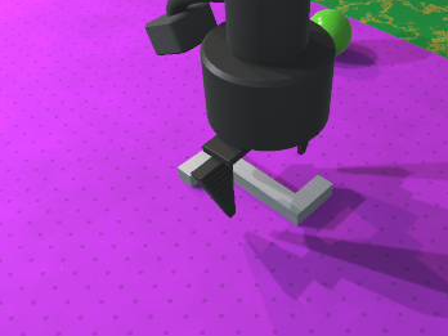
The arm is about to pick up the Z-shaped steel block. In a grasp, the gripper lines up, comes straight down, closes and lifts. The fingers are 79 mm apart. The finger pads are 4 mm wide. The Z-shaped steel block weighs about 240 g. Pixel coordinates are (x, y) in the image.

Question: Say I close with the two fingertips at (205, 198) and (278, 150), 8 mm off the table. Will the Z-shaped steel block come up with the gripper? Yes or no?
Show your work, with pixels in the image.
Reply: Way in: clear.
The fingers overlap it by 5 mm from their tips.
Width at the pads: 14 mm
Once gripped, the pads press on it head-on.
Weight: about 240 g
Center of mass: (253, 181), 12 mm horizontally from the middle of where it's gripped
The pads can hold that.
Answer: Yes
